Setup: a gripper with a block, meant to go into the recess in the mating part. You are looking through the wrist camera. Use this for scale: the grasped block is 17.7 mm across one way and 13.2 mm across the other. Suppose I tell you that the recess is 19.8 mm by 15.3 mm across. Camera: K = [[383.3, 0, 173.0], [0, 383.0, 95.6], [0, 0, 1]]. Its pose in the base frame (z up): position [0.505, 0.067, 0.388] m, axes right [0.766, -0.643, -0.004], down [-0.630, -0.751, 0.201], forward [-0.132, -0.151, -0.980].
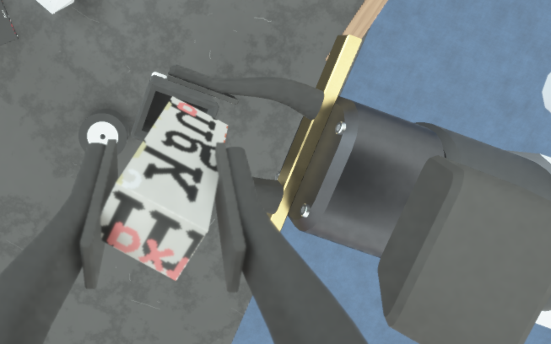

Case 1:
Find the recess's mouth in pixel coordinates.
(174, 121)

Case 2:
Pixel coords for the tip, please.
(190, 129)

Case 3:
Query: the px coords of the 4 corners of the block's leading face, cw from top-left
(172, 96), (228, 124), (207, 160), (154, 132)

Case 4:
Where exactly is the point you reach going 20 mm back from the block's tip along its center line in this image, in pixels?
(176, 161)

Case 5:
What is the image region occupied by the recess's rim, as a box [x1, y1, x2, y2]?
[141, 91, 208, 149]

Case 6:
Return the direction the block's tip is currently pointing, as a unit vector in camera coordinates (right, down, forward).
[0.21, -0.32, 0.93]

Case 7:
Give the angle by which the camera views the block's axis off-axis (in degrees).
25

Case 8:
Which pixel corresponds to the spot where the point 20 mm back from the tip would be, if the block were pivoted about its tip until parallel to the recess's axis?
(195, 148)

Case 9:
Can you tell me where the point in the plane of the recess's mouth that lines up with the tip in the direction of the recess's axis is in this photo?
(186, 113)

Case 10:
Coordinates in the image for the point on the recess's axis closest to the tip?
(176, 138)

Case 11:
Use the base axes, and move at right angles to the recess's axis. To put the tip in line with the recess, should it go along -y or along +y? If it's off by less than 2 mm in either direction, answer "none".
none

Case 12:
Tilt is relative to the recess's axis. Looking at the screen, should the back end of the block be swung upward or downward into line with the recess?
upward

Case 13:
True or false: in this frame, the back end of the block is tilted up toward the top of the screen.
False

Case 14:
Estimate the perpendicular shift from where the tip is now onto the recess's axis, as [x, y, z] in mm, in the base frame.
[-4.8, 0.4, 0.2]

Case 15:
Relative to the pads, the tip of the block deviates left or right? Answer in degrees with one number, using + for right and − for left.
12

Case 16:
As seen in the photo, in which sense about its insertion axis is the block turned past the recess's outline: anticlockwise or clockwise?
clockwise

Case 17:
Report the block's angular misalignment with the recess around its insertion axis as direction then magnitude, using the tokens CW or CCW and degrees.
CW 6

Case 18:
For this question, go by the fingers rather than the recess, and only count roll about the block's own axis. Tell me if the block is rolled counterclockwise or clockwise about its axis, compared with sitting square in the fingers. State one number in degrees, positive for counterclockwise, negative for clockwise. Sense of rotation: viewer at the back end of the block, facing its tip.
-23

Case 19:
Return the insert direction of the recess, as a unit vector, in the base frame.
[-0.05, -0.03, -1.00]

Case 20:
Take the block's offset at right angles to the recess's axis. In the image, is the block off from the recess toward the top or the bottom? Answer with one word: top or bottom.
top

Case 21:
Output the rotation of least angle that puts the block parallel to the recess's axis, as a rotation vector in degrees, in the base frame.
[1, 17, 0]

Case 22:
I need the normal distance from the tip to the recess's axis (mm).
4.8
